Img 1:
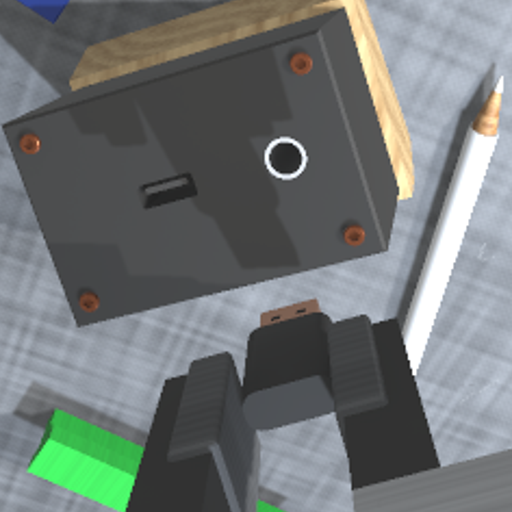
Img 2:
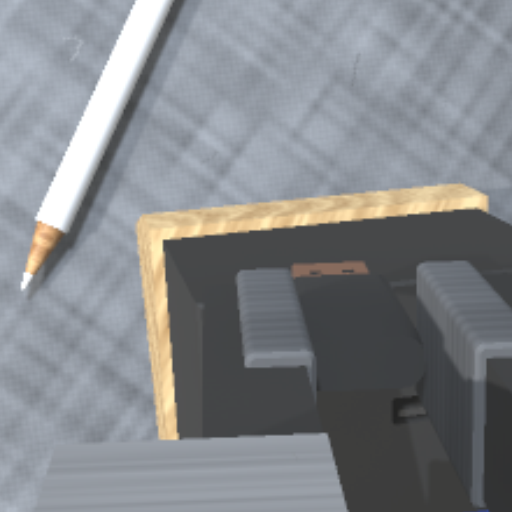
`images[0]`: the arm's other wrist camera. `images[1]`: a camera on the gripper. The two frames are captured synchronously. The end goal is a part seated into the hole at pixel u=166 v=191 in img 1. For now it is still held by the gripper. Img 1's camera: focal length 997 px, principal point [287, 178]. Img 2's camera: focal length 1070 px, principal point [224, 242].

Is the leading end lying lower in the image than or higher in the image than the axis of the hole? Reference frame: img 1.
Lower

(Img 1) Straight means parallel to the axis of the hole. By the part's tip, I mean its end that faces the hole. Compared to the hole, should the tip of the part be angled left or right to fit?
Right.

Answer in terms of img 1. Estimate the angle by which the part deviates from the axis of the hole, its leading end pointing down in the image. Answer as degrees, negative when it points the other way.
3

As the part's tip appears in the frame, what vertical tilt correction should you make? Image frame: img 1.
Tip tilted up

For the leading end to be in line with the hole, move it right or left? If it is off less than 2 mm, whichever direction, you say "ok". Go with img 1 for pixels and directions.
Left

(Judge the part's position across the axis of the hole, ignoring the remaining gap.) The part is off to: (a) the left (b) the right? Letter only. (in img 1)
b
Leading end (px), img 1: [291, 315]
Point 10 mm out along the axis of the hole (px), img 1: [153, 204]
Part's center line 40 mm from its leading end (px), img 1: [291, 398]
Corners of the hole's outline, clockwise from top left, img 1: [135, 187], [190, 171], [198, 195], [143, 210]
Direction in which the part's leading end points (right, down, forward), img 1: [0.00, -0.21, 0.98]
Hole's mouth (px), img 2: [425, 407]
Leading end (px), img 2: [328, 275]
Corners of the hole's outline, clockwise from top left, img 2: [392, 398], [457, 390], [458, 416], [392, 425]
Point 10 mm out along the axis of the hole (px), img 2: [445, 429]
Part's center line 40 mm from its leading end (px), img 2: [361, 359]
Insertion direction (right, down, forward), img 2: [-0.18, -0.24, 0.96]
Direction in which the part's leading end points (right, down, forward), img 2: [-0.02, -0.25, 0.97]
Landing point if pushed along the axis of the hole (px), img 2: [314, 262]
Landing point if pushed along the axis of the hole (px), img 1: [298, 299]
